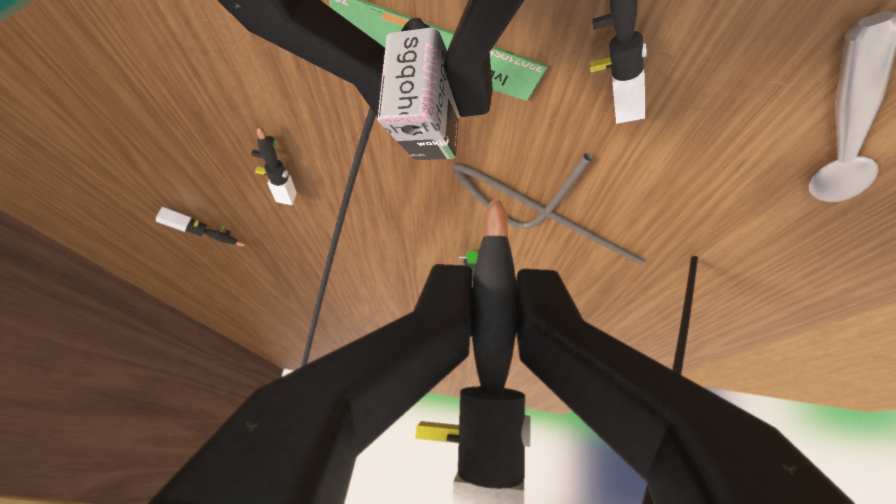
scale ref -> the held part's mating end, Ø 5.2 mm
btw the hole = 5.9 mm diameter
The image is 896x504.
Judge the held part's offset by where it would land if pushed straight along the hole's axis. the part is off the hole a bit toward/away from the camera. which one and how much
toward, 11.5 mm
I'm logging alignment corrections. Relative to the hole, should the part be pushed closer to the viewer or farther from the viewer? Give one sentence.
It should be pushed farther from the viewer.
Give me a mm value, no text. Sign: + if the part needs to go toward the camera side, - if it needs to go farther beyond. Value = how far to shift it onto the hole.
-11.5
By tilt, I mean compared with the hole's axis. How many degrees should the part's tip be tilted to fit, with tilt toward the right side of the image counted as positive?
1.8°
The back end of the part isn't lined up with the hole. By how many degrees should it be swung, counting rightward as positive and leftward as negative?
-1.8°
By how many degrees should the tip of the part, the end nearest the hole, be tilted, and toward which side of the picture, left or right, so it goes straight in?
1.8° to the right
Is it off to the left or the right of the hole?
right
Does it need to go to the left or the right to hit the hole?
left
